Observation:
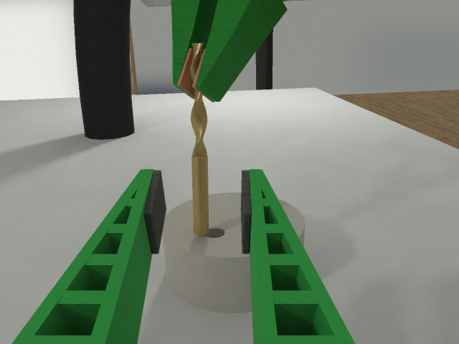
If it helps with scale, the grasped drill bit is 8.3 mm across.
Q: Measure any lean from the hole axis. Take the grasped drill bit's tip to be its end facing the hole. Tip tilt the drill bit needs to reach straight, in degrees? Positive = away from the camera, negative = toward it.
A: +2°

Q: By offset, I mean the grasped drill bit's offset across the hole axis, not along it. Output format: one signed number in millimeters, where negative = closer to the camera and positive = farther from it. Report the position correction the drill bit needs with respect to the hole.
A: 3.0

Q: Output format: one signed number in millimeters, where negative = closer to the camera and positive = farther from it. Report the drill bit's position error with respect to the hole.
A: -3.0

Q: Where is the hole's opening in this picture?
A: [214, 232]

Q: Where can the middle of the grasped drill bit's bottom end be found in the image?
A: [201, 233]

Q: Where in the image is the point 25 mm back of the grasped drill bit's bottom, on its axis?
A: [200, 189]

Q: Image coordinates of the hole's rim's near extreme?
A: [215, 237]

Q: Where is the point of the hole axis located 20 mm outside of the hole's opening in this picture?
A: [213, 199]

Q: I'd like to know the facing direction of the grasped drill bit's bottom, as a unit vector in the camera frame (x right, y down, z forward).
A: [0.00, 0.95, 0.31]

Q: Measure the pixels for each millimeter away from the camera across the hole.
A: 0.9

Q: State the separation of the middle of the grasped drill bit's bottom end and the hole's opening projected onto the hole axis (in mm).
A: 1.8

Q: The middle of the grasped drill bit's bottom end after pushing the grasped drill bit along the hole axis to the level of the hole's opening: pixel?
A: [201, 236]

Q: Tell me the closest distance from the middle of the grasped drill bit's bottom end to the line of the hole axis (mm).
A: 8.0
